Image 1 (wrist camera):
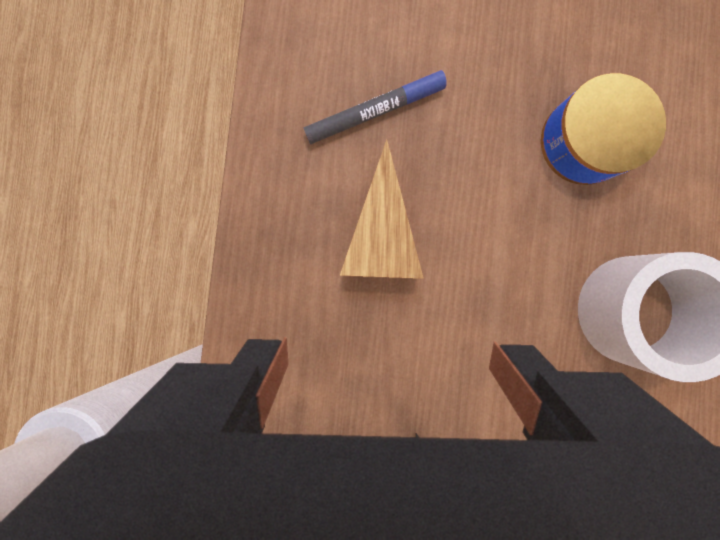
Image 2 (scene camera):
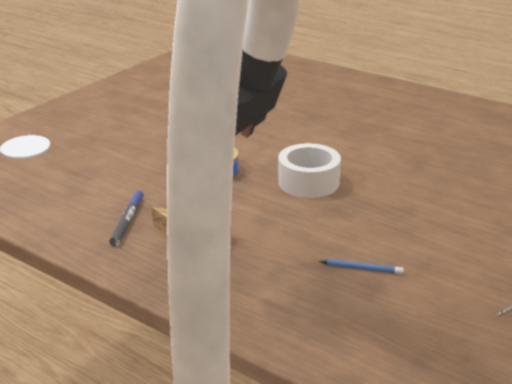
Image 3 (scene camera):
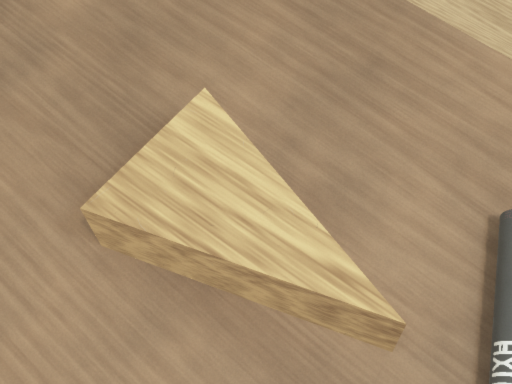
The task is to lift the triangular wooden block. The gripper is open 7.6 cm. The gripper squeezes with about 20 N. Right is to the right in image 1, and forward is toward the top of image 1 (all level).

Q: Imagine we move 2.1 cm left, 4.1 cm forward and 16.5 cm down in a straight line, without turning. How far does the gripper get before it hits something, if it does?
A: About 14.5 cm
